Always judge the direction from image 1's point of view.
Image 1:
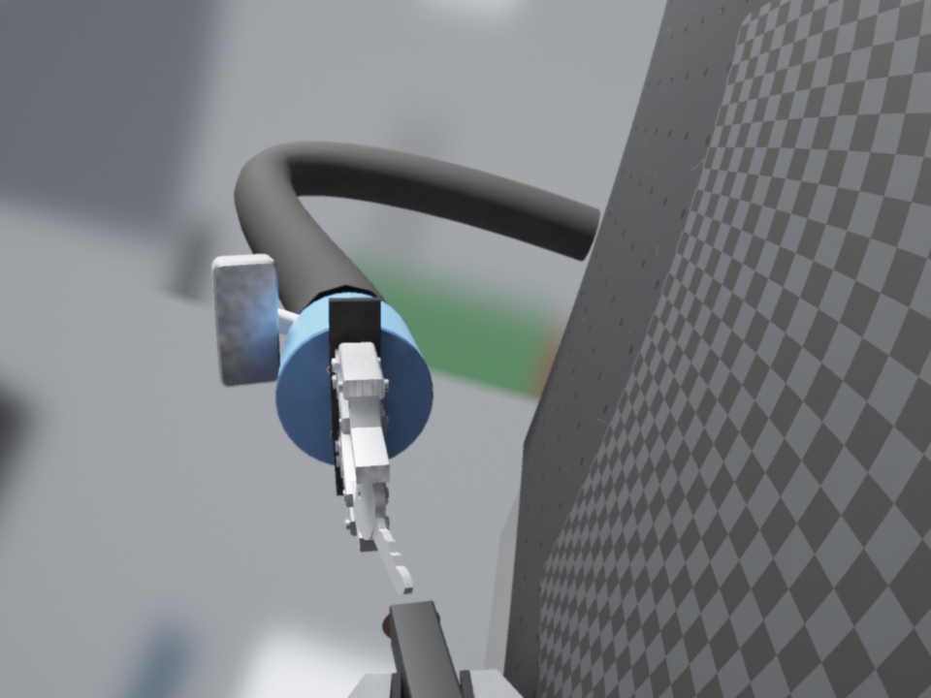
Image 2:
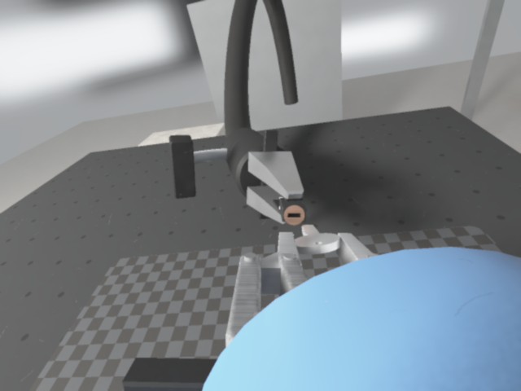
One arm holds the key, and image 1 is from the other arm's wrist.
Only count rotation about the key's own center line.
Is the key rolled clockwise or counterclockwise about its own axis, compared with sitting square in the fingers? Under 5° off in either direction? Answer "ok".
Clockwise
